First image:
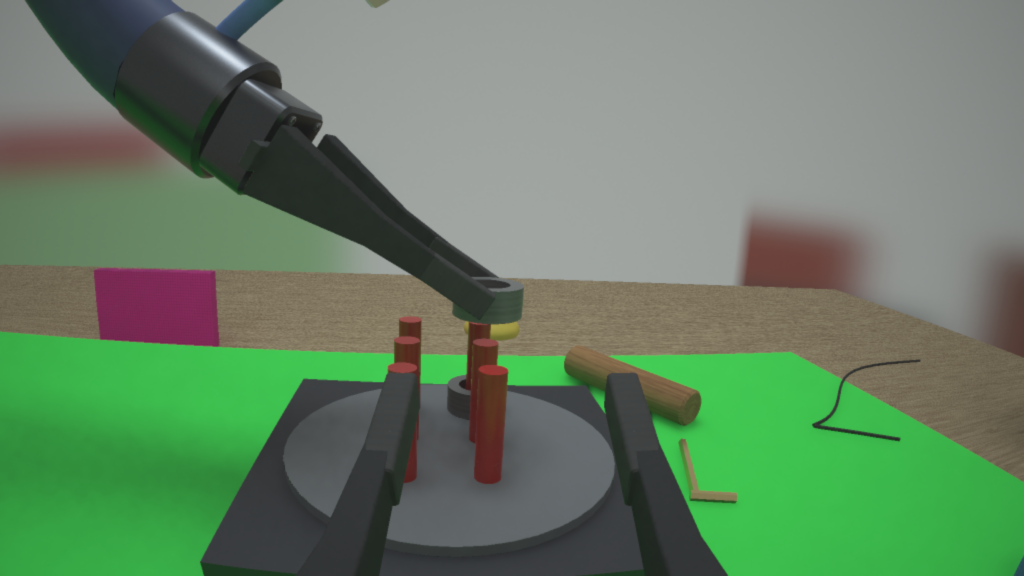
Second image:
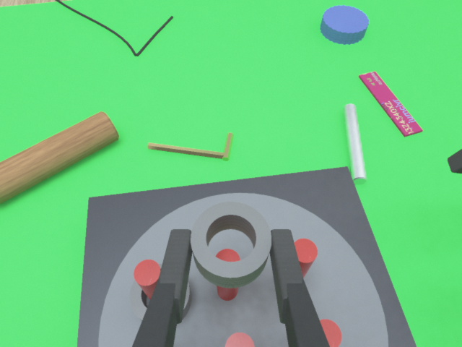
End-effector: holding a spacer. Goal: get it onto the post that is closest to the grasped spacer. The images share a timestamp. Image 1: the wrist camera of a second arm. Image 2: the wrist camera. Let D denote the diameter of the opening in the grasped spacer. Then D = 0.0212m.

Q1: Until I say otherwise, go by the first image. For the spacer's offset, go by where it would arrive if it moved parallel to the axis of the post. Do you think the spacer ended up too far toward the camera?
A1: Yes
